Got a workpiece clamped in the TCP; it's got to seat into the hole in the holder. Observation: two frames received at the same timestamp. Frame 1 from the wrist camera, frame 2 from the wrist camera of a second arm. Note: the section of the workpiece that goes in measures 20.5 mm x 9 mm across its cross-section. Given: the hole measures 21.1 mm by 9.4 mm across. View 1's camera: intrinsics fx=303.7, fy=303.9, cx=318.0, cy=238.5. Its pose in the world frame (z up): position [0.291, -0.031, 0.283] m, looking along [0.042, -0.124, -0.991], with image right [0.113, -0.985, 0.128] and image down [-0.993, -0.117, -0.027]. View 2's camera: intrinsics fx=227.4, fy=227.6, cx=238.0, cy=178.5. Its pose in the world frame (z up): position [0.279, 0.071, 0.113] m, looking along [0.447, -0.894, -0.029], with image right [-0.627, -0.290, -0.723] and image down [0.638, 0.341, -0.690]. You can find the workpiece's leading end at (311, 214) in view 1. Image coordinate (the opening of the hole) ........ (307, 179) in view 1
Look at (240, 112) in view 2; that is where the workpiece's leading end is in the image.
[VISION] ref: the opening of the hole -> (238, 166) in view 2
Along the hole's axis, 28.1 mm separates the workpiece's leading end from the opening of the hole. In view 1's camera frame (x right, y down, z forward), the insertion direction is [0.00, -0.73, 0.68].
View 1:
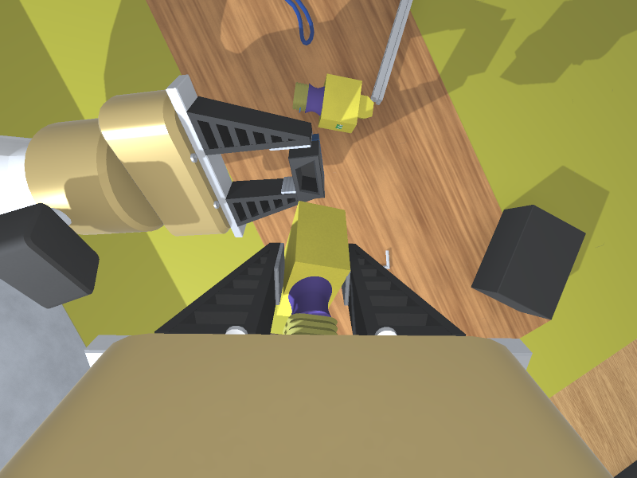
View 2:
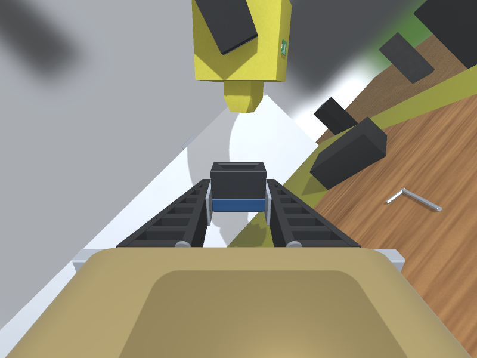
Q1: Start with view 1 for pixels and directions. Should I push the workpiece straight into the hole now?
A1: No. Roll the workpiece 22° counterclockwise, as seen from its back end. Move the workpiece 2.7 mm left. Then guide it straight in.
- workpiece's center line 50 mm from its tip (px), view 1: (309, 303)
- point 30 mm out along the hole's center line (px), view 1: (305, 216)
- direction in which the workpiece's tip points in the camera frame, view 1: [0.00, -0.75, 0.67]
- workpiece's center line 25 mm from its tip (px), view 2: (241, 57)
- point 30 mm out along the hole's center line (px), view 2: (238, 108)
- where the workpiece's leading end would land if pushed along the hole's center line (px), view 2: (240, 164)
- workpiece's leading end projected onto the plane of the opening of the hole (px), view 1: (312, 180)
